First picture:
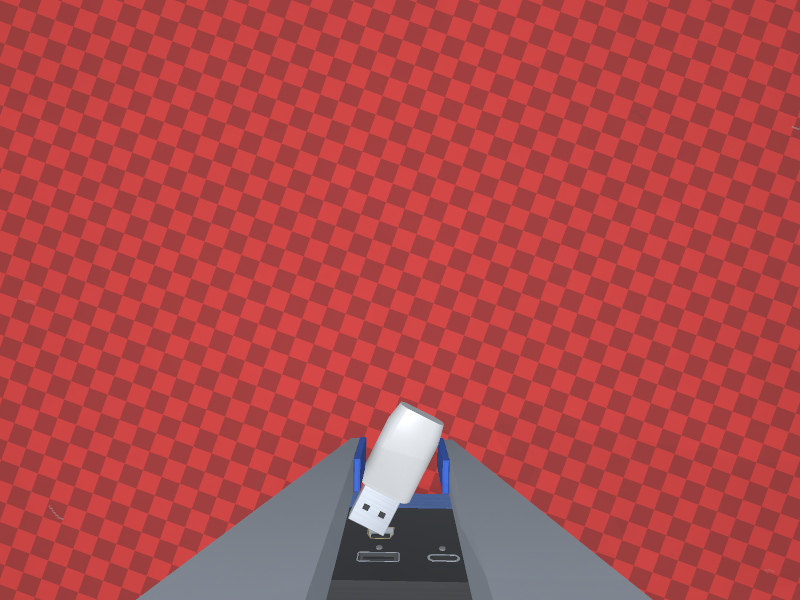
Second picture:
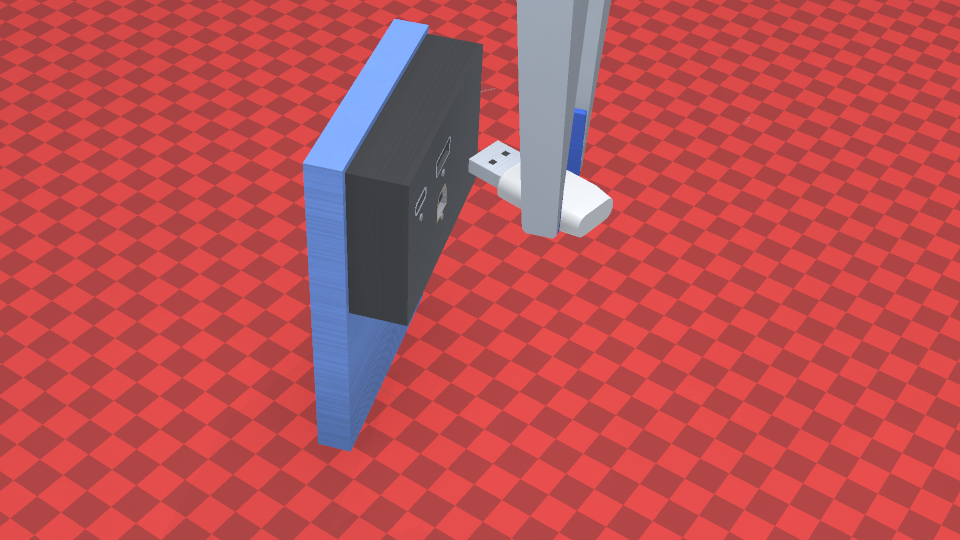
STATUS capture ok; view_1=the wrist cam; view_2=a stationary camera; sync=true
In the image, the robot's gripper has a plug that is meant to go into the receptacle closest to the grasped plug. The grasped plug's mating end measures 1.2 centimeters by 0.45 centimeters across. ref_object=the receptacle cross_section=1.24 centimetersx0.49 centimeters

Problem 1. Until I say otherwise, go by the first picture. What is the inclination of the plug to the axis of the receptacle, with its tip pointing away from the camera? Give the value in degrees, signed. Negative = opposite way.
+2
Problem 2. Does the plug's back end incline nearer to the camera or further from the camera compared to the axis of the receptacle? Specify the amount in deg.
nearer, 2°
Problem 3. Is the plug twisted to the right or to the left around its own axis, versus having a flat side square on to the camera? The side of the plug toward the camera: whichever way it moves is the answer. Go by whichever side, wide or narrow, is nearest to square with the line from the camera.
right
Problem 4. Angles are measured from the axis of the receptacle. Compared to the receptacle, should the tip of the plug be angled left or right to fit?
Right.
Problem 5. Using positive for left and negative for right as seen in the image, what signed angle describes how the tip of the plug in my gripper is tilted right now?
26°
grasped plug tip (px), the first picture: x=366, y=524
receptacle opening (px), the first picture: x=378, y=556
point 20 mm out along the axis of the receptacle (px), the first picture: x=379, y=491
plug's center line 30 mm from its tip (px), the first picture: x=410, y=437
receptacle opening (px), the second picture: x=443, y=157
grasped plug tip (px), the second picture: x=482, y=155
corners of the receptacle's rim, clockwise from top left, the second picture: x=449, y=136, x=449, y=151, x=436, y=177, x=436, y=163
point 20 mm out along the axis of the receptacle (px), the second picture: x=515, y=171
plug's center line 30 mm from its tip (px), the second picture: x=570, y=203
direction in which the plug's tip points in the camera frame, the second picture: [-0.75, -0.46, 0.48]
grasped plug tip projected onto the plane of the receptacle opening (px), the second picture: x=447, y=148
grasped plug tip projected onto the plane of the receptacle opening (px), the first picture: x=365, y=556
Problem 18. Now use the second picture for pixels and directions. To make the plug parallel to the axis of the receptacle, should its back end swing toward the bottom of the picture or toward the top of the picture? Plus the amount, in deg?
up, 15°
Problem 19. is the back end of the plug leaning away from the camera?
no
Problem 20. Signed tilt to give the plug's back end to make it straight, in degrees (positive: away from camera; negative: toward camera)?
+21°
